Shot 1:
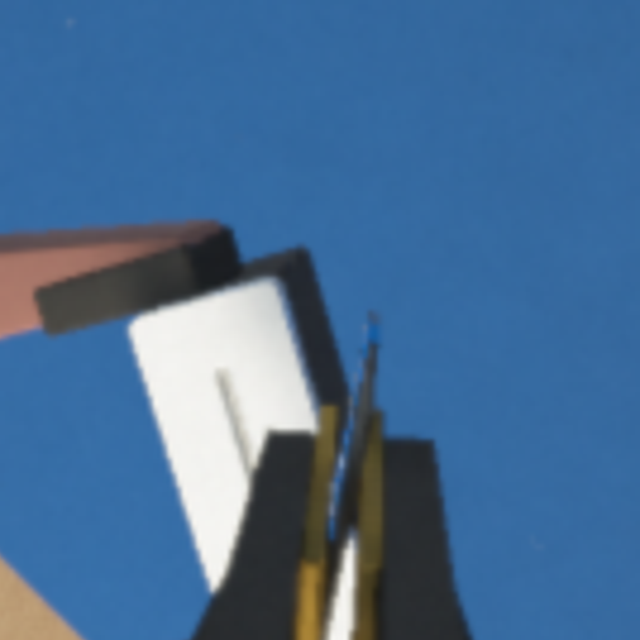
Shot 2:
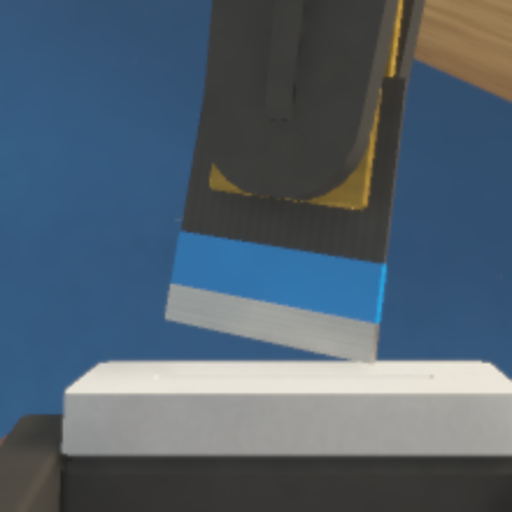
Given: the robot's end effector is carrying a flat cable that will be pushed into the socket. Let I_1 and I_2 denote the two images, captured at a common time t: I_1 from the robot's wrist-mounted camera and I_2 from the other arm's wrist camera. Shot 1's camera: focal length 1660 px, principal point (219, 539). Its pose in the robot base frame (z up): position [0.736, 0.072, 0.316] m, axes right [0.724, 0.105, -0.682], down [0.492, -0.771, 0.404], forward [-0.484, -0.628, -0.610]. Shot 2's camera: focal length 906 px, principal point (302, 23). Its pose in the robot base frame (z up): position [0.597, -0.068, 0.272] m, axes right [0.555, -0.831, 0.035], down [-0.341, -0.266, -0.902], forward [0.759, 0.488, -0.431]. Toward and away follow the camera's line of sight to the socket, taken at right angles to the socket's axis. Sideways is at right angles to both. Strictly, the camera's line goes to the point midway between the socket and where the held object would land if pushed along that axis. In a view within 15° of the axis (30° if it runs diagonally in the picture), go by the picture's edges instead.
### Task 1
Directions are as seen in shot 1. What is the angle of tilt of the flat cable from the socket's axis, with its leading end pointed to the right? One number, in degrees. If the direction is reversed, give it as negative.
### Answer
-6
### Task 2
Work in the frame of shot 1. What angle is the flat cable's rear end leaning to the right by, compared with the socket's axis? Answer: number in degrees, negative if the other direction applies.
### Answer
+6
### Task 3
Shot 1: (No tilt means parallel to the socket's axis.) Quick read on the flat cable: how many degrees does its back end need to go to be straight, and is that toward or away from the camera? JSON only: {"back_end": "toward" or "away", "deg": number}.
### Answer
{"back_end": "toward", "deg": 5}
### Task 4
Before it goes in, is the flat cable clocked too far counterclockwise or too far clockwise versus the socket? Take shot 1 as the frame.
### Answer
clockwise
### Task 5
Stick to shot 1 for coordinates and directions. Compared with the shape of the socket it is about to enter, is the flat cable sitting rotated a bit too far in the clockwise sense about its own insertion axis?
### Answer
Yes
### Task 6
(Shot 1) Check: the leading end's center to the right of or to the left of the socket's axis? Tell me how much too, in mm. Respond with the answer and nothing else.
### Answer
right, 6.6 mm
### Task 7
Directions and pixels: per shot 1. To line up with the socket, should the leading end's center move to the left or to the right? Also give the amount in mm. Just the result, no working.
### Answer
left, 6.6 mm
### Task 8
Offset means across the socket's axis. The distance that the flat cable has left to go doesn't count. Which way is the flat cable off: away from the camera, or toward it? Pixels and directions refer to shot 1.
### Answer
toward
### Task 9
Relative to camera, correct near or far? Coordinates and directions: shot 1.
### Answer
Far
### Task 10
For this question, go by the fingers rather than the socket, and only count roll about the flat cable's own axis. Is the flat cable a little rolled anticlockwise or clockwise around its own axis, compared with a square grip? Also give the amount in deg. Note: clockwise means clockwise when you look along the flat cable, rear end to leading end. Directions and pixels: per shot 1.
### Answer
clockwise, 7°
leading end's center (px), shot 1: (351, 431)
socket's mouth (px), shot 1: (256, 485)
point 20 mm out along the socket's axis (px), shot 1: (226, 539)
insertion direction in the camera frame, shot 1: [0.16, -0.29, 0.94]
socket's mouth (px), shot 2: (294, 376)
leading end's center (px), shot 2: (263, 340)
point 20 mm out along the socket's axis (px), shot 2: (294, 166)
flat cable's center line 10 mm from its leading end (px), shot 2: (277, 246)
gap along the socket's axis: 1.7 mm
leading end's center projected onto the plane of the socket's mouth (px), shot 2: (263, 356)
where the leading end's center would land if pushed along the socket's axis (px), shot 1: (352, 427)
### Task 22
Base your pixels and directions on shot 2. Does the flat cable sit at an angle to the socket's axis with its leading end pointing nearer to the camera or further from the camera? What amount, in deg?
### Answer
nearer, 1°
